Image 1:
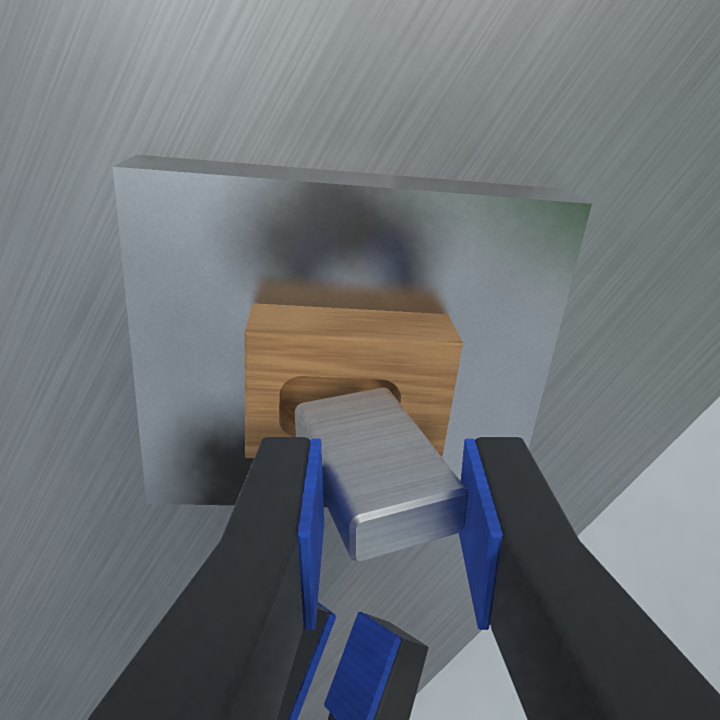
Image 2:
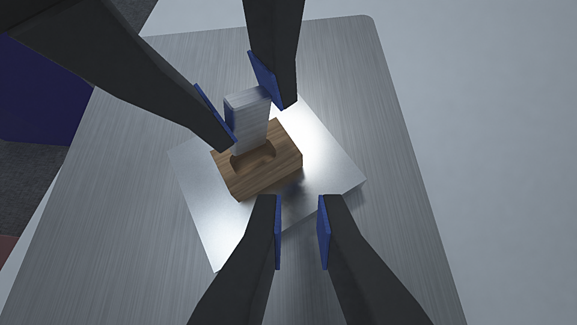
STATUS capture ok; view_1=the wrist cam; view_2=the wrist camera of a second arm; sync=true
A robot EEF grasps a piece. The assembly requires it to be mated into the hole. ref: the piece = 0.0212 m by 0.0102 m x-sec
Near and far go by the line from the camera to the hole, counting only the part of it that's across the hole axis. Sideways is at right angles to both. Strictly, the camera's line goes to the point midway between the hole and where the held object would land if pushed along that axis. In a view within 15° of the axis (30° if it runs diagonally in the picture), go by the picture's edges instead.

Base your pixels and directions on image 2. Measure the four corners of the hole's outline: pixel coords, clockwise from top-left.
(226, 156), (266, 135), (279, 155), (238, 178)
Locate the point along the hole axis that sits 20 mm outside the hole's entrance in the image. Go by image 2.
(244, 139)
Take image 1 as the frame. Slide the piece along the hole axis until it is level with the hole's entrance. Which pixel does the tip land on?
(341, 393)
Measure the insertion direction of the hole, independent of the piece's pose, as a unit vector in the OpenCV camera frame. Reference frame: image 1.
[-0.07, -0.45, 0.89]
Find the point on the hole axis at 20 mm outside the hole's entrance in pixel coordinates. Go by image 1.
(343, 462)
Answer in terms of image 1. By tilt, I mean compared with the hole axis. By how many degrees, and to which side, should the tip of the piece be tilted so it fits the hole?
16° to the right
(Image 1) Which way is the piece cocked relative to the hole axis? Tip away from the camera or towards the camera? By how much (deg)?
Towards, 2°
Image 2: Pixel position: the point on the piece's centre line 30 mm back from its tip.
(248, 105)
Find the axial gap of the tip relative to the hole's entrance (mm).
8.4 mm
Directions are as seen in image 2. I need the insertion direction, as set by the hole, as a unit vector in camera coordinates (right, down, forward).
[0.08, 0.42, 0.90]
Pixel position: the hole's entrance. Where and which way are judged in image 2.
(252, 156)
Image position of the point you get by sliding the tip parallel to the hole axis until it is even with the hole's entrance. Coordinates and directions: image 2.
(249, 151)
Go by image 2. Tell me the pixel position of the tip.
(246, 144)
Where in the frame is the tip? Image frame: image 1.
(342, 413)
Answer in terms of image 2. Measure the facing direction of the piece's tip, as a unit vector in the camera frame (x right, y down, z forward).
[-0.17, 0.54, 0.82]
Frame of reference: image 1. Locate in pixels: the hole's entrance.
(339, 409)
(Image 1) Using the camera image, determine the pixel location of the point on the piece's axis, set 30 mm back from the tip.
(398, 505)
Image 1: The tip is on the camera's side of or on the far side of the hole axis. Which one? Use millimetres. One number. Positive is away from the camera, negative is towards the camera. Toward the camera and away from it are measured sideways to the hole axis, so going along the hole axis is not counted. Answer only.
-4.3
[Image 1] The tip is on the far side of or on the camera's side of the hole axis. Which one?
Camera's side
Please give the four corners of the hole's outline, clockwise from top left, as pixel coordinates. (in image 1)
(280, 375), (403, 380), (395, 441), (278, 437)
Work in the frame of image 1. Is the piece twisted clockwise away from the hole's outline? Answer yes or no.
No
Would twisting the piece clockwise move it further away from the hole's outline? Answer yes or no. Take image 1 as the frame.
No
